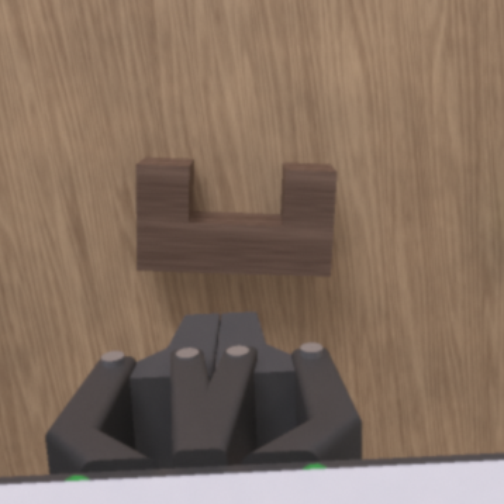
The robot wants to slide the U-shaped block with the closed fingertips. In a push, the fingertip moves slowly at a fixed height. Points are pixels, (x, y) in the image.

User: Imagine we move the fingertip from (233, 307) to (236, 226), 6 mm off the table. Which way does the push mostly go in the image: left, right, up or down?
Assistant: up

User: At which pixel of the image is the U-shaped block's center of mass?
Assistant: (236, 223)

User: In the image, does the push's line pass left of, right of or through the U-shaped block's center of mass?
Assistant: Through it

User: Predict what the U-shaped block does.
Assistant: It slides along with almost no turn.
